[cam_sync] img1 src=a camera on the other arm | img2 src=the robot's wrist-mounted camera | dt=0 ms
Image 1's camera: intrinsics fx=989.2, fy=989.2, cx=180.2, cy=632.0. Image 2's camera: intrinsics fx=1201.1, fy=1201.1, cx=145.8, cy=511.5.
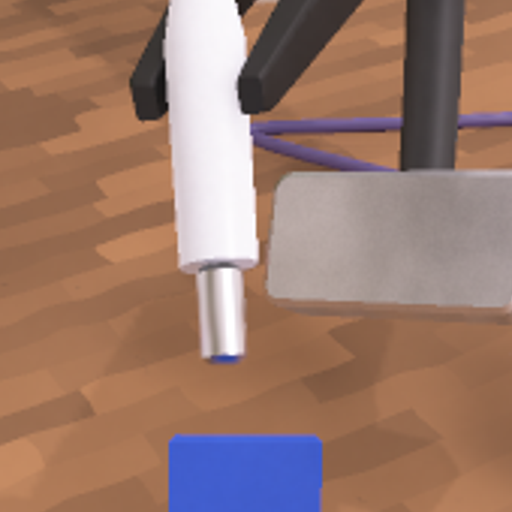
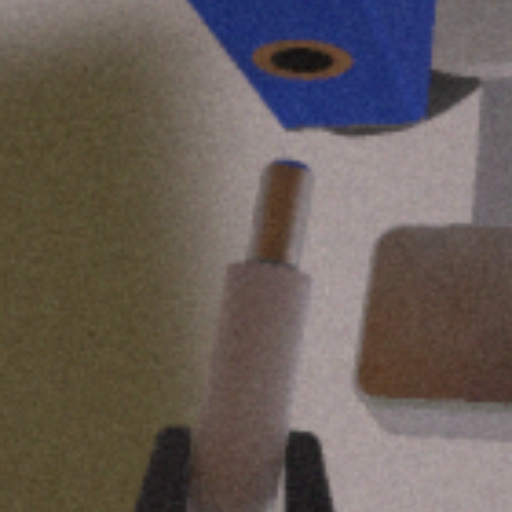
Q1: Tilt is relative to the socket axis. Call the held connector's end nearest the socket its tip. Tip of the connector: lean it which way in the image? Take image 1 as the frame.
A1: Left
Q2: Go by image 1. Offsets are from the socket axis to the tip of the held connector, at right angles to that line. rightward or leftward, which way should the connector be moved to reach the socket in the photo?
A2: rightward
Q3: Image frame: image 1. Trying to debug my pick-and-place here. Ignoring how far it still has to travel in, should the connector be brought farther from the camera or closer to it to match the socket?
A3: Farther
